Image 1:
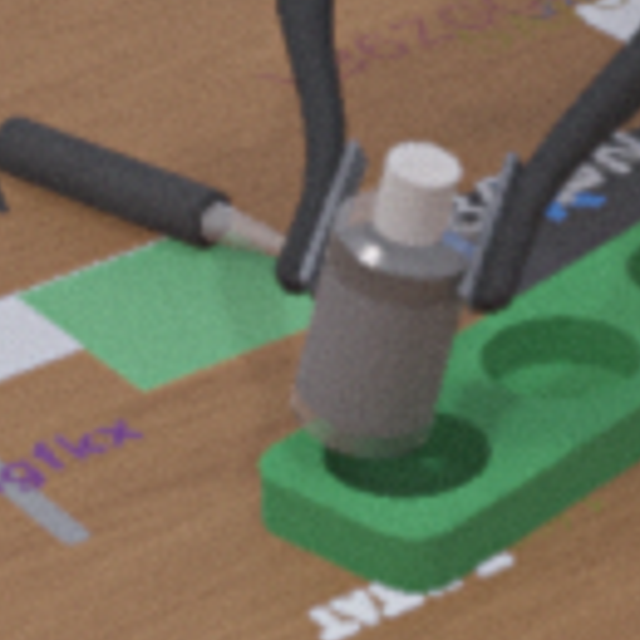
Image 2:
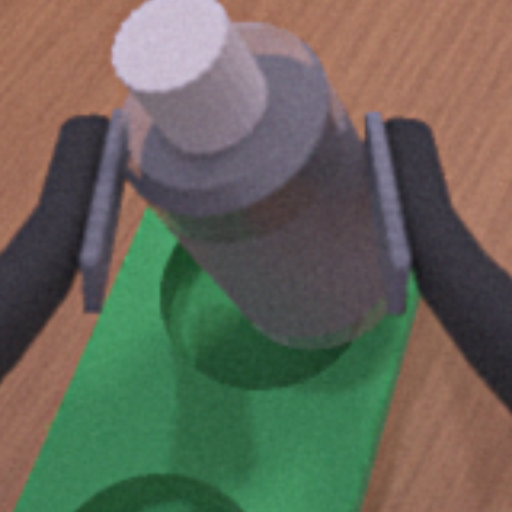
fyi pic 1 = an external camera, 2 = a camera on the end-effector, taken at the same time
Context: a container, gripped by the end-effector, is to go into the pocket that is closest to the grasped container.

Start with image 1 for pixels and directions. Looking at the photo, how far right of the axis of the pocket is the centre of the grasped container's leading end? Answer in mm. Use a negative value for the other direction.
-8.1
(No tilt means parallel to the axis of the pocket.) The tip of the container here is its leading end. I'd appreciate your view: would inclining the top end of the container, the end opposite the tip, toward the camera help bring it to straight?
No
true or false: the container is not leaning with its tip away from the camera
false
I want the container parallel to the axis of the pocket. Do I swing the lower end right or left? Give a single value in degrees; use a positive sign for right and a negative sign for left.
13
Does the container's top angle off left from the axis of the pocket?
no
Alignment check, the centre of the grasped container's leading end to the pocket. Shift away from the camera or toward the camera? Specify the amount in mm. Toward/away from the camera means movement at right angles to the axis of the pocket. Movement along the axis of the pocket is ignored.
toward, 3.2 mm
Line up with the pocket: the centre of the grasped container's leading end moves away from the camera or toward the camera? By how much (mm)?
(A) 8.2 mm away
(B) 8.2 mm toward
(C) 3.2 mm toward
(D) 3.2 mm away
C
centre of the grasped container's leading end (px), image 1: (358, 420)
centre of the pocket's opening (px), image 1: (406, 453)
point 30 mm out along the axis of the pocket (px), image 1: (402, 301)
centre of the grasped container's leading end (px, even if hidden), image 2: (325, 268)
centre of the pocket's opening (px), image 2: (263, 288)
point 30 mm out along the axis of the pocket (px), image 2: (243, 179)
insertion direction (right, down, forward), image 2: [0.06, 0.56, 0.83]
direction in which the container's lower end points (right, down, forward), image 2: [0.31, 0.53, 0.79]
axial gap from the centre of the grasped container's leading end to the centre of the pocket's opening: 4.8 mm
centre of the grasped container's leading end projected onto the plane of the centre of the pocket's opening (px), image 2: (326, 283)
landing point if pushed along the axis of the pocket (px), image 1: (359, 444)
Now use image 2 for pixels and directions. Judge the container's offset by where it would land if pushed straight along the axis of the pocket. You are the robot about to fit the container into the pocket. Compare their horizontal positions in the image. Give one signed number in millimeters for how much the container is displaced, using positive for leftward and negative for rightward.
-8.7 mm
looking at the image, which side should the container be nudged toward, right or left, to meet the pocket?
left
